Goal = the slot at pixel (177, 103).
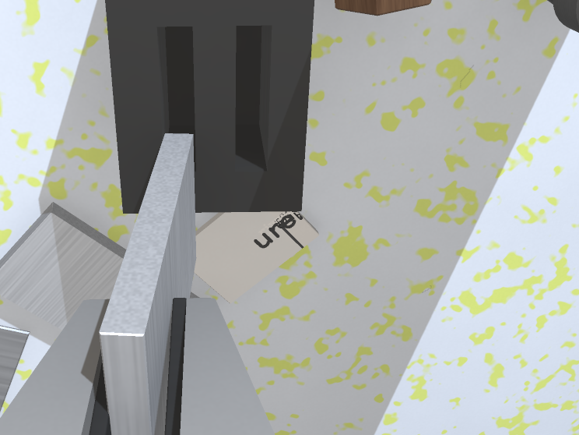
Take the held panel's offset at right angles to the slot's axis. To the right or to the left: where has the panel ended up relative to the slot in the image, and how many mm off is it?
To the right, 2.1 mm
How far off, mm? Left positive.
-2.1 mm
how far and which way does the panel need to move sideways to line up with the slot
2.1 mm left
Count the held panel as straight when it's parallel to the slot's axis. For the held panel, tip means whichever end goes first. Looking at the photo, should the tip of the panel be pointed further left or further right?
It should be pointed further left.
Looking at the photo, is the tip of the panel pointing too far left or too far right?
It's pointing too far right.
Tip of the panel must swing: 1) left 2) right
1
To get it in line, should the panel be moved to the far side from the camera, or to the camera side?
To the camera side, 18.9 mm.
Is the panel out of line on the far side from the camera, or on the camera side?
On the far side from the camera, 18.9 mm.
